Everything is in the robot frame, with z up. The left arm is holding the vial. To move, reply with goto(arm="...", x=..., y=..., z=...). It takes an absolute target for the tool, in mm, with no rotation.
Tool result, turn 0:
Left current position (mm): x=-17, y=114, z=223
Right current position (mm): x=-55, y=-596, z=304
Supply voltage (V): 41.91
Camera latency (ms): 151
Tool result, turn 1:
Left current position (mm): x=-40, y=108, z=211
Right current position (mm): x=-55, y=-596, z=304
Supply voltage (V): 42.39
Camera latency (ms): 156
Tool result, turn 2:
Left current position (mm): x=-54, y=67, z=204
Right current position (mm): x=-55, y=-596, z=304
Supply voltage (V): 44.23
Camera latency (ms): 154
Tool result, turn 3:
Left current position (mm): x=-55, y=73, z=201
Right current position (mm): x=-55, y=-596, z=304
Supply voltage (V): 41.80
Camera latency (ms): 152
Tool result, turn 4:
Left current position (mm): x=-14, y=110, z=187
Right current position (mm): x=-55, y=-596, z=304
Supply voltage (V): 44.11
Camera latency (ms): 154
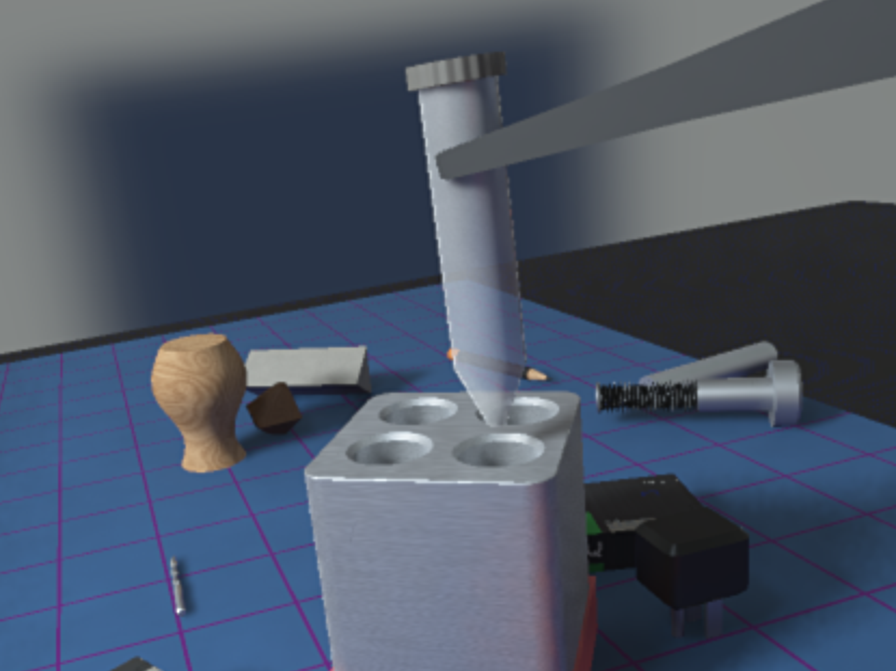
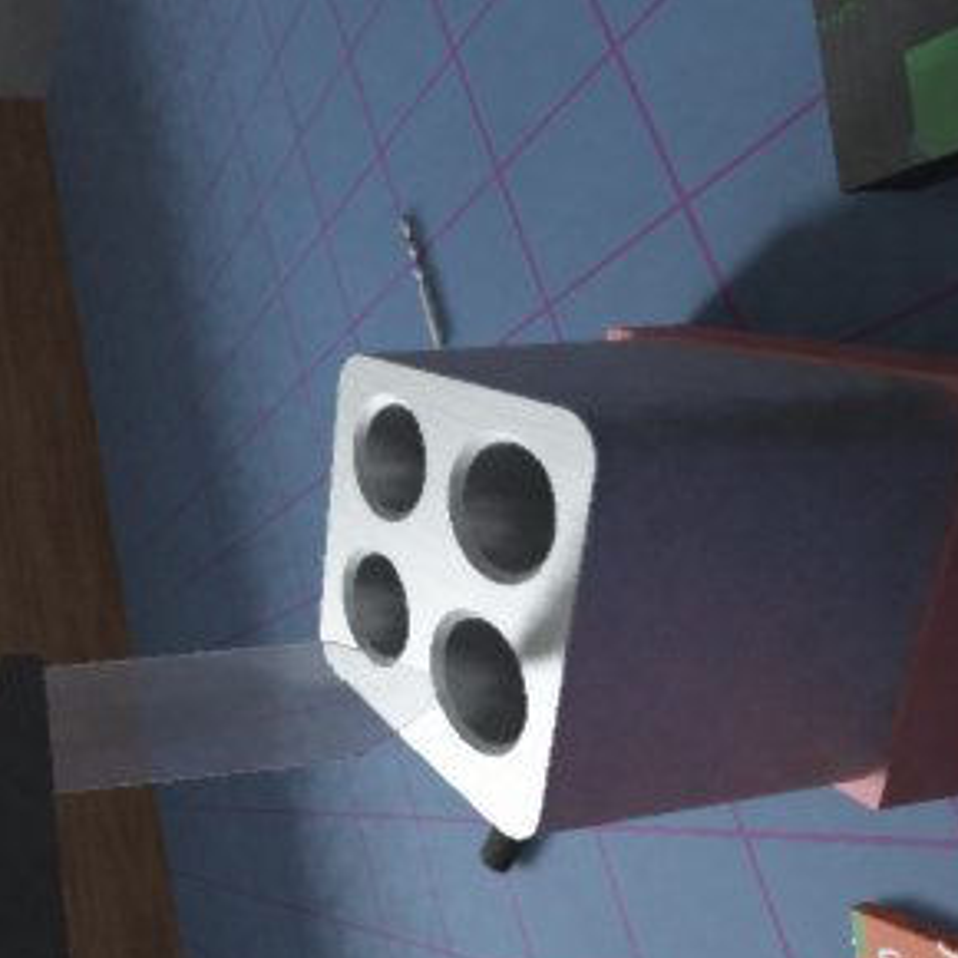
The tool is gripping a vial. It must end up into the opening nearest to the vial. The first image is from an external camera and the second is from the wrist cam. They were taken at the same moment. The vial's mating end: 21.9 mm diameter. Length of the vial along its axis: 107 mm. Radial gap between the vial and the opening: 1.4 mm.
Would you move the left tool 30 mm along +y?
goto(arm="left", x=-14, y=140, z=187)

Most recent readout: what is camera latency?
154 ms

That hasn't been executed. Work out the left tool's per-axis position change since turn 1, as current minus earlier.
x=26, y=2, z=-24

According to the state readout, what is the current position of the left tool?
x=-14, y=110, z=187
